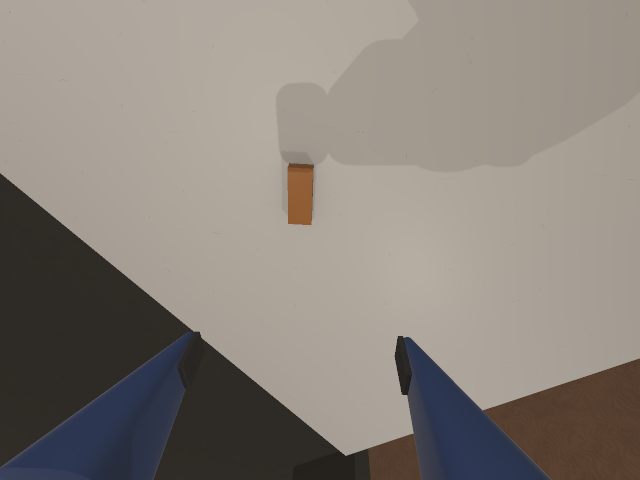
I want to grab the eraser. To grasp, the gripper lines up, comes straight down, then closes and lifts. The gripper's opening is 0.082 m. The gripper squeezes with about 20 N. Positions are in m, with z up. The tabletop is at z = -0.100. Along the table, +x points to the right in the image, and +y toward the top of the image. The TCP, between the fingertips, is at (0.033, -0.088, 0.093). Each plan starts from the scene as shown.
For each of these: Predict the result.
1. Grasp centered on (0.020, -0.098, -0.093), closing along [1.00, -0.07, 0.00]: It's held firmly, and lifts cleanly.
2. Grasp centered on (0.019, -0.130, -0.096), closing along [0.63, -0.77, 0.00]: A finger catches its edge, and pushes it aside.
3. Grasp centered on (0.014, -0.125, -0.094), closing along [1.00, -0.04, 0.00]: It's held firmly, and lifts cleanly.
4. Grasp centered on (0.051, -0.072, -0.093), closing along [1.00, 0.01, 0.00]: A finger hits the eraser on the way in.
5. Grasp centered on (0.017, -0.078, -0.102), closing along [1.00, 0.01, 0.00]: A finger hits the table on the way in.
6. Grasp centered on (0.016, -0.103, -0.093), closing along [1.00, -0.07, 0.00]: It's held firmly, and lifts cleanly.
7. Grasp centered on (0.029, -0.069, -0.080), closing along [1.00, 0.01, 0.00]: The fingers miss it, and close on air.
